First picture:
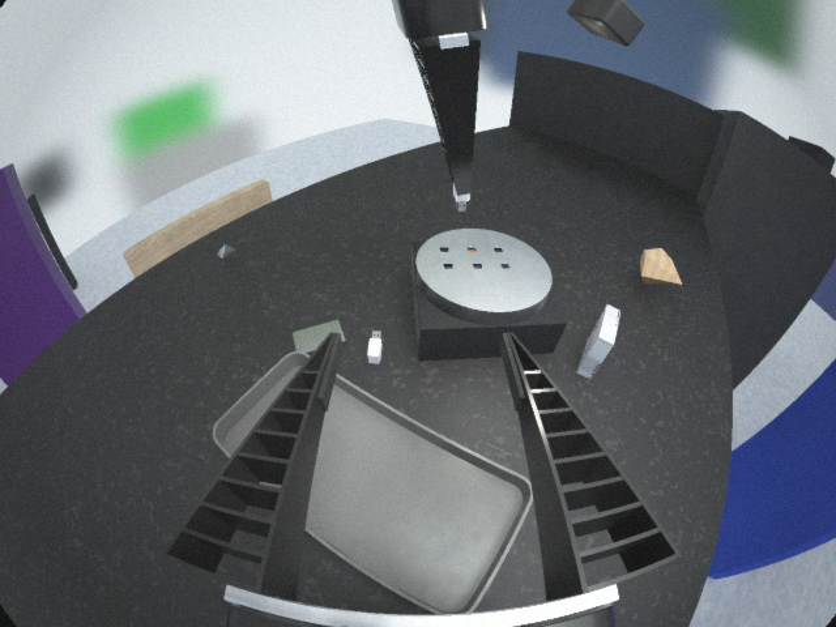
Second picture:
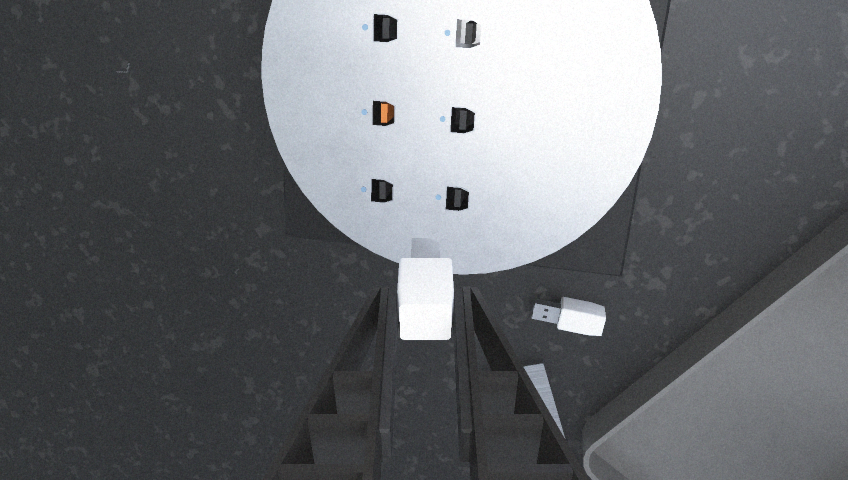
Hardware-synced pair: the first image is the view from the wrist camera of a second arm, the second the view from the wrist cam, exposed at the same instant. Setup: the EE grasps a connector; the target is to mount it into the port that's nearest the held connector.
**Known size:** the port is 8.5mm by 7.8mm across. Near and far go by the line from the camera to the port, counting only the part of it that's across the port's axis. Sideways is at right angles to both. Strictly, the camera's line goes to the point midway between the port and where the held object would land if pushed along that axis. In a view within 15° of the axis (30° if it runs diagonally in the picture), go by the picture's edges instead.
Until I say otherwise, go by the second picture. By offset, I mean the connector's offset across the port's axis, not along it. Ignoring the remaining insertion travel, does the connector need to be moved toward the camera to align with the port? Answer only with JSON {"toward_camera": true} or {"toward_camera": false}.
{"toward_camera": false}
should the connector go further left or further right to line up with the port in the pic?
further right
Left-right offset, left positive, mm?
2.3 mm
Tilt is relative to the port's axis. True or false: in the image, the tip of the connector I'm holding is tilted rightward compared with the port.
False
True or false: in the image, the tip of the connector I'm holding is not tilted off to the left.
False
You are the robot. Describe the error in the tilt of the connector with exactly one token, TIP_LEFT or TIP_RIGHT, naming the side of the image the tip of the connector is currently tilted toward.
TIP_LEFT
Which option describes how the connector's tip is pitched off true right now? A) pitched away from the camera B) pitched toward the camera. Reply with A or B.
B
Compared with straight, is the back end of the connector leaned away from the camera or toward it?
Away from the camera
